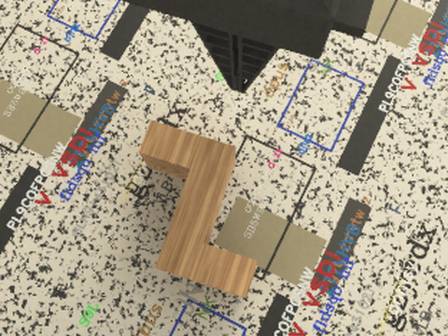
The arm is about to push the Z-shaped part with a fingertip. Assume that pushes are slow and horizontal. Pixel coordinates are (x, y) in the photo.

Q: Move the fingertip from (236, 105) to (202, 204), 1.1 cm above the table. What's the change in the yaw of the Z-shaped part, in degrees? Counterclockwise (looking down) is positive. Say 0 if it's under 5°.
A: 0
